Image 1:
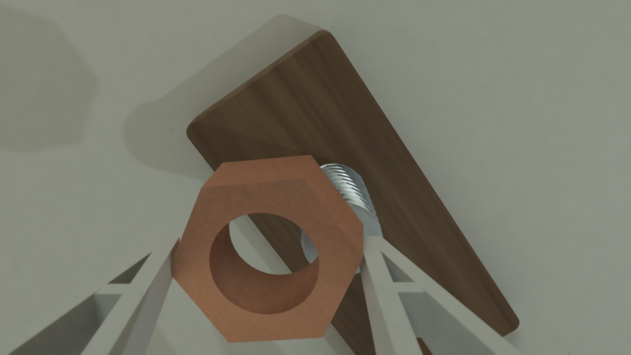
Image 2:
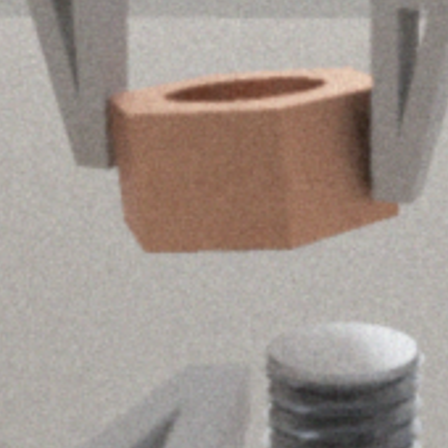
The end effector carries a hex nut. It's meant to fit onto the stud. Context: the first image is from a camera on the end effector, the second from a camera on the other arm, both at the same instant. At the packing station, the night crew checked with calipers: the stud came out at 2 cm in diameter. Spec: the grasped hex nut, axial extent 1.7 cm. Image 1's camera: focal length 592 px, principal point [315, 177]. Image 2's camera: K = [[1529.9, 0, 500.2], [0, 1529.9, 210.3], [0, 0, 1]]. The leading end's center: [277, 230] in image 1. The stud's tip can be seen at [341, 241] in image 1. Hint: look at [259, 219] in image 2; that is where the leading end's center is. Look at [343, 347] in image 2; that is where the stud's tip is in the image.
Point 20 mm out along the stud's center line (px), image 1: [349, 280]
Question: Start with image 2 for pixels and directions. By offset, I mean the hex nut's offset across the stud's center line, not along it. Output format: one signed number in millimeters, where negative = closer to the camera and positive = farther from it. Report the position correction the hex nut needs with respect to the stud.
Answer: -13.4
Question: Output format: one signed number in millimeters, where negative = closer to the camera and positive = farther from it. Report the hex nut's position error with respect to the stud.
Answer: 13.4
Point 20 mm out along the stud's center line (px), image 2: [345, 190]
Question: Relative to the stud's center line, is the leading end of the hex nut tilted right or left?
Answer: Right
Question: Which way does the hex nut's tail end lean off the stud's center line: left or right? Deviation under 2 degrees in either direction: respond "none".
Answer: Left
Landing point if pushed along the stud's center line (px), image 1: [278, 210]
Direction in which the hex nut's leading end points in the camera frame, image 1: [0.08, -0.29, 0.95]
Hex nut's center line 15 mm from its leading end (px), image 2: [247, 104]
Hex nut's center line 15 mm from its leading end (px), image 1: [265, 260]
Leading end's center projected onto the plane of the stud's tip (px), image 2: [260, 311]
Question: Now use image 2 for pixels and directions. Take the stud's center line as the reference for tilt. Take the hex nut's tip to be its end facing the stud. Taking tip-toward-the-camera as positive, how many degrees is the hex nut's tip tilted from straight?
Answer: 3 degrees
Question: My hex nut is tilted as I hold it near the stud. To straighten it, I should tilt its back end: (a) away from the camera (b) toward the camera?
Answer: b
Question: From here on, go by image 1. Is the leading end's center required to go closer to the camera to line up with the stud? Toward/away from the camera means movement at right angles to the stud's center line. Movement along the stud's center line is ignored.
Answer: No
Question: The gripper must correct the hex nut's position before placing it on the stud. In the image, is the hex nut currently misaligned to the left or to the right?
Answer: To the left
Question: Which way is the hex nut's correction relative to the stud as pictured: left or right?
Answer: Right
